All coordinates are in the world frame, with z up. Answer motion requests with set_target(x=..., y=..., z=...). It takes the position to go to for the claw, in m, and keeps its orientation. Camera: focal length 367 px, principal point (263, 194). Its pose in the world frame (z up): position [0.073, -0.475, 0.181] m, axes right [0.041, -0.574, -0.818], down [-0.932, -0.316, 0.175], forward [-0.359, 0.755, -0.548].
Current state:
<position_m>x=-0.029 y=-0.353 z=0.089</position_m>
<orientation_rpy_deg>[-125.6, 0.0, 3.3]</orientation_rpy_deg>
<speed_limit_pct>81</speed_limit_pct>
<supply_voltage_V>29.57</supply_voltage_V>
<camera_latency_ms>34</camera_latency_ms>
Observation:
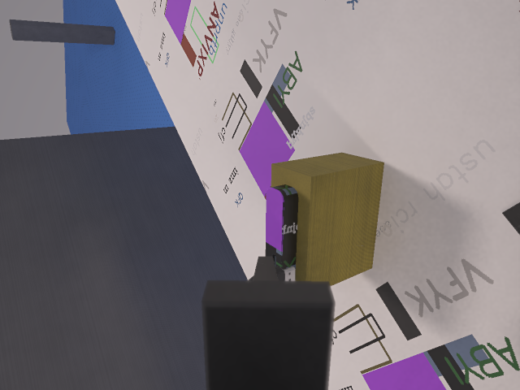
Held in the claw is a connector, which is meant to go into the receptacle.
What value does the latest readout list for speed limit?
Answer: 81%

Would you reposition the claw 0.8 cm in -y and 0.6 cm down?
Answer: set_target(x=-0.029, y=-0.361, z=0.083)
